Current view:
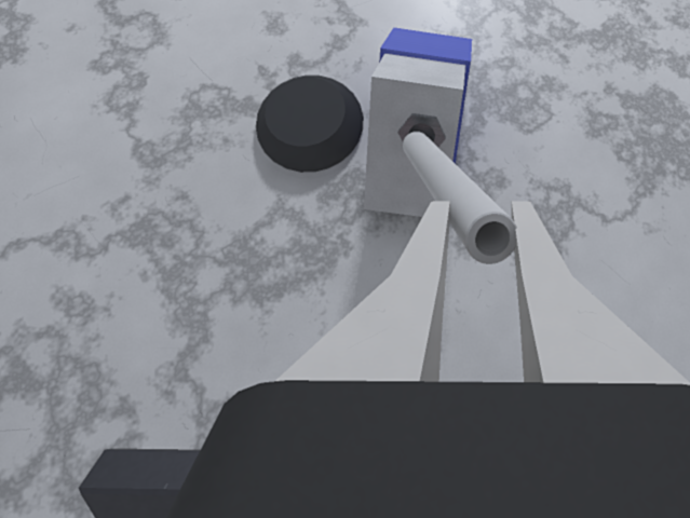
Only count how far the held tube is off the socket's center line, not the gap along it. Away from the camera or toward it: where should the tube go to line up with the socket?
Away from it

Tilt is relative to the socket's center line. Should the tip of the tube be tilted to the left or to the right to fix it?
The tip should be tilted to the right.

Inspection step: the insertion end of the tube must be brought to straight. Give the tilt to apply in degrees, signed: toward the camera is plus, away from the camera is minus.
20.3°

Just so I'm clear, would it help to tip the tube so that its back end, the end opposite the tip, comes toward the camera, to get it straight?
No

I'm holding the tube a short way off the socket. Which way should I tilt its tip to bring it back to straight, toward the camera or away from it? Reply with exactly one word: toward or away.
toward

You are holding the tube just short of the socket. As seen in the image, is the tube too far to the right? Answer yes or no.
No
